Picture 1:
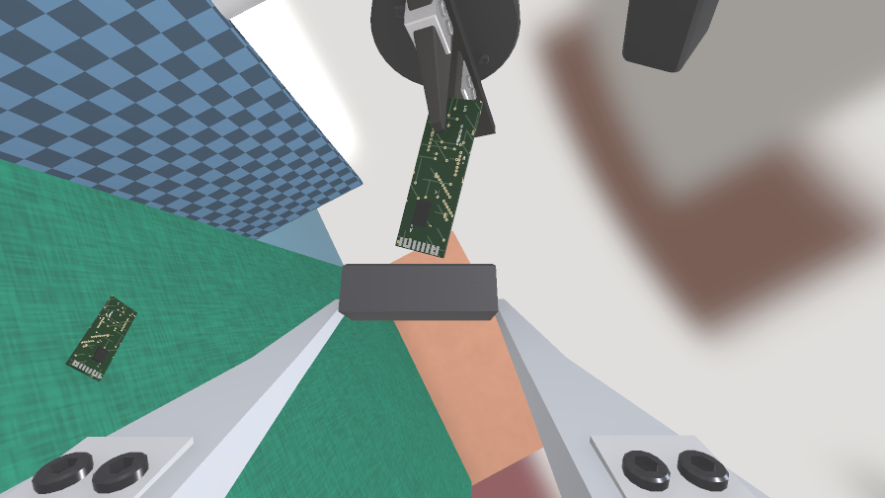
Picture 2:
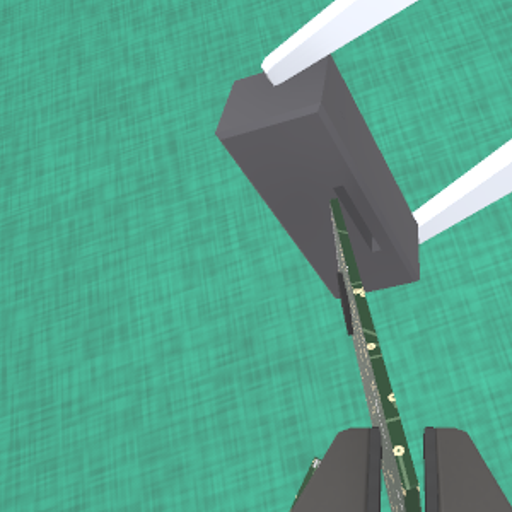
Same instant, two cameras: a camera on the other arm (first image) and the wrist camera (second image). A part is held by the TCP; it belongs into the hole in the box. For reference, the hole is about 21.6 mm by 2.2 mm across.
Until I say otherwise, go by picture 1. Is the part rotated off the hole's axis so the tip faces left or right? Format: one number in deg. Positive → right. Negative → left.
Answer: -13
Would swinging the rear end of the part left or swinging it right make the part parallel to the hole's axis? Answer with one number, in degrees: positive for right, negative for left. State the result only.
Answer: -13
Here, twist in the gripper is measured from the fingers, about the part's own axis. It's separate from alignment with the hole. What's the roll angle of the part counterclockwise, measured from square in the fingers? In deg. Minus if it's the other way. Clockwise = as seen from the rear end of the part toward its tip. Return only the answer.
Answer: 5
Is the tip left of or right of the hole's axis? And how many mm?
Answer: 2.1 mm right
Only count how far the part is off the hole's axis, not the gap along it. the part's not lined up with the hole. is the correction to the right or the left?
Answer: to the left
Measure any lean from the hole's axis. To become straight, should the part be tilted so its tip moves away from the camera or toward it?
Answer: It should be tilted so its tip moves toward the camera.
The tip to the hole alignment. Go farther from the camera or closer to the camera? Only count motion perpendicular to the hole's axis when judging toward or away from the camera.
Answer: closer
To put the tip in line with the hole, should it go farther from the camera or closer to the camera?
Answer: closer
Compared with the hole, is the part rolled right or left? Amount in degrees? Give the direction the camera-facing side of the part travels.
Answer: 17° left
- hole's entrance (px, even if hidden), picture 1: (413, 267)
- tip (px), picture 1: (419, 252)
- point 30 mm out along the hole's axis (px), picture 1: (415, 196)
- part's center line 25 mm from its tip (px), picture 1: (434, 190)
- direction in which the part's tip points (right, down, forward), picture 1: [-0.24, 0.97, 0.00]
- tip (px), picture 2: (339, 245)
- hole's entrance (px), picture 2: (358, 220)
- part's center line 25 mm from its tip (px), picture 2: (359, 326)
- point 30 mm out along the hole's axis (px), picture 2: (348, 357)
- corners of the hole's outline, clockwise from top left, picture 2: (332, 188), (342, 185), (381, 249), (371, 252)
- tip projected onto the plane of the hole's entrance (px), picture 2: (342, 218)
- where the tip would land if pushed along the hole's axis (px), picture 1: (418, 269)
